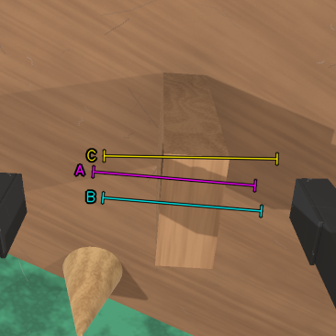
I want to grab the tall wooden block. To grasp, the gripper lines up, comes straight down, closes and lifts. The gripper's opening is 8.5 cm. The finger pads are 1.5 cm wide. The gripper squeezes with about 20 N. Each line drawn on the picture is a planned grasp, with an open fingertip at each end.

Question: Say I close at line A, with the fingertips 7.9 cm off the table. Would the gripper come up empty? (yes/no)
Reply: no
